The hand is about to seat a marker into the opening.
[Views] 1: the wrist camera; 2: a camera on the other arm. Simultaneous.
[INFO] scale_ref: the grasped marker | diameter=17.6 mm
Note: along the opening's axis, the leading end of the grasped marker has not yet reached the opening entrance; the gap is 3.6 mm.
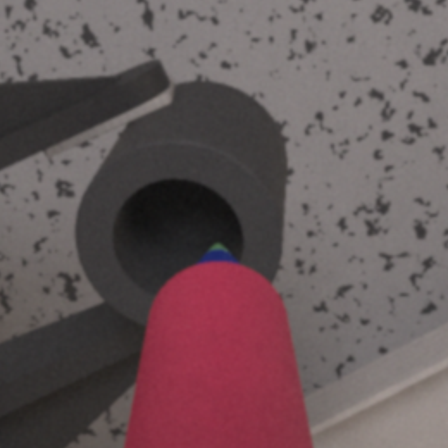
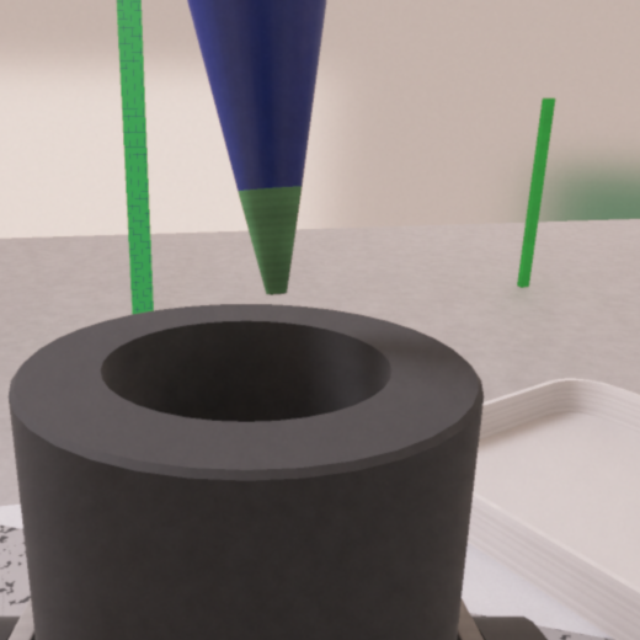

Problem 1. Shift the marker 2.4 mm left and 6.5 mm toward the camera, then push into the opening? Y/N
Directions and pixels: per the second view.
No. Swing the marker's rear end 4° right and 7° toward the camera, pivoting on its leading end. Then make that move, and guide it straight in.
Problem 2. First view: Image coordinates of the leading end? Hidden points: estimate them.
(218, 249)
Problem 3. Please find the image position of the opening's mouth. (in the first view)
(177, 240)
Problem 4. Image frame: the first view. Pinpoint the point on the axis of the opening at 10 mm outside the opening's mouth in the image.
(169, 266)
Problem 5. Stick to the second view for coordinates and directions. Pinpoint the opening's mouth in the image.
(246, 361)
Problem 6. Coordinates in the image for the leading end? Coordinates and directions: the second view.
(276, 293)
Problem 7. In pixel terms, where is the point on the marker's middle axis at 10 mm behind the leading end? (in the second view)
(268, 170)
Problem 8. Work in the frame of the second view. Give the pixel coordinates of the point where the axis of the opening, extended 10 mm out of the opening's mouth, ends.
(246, 229)
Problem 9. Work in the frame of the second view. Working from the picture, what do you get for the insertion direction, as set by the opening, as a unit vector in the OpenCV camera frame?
[0.00, 0.95, 0.30]
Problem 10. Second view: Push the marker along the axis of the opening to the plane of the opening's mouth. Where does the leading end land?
(276, 335)
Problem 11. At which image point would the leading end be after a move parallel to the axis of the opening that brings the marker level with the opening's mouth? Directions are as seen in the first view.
(220, 240)
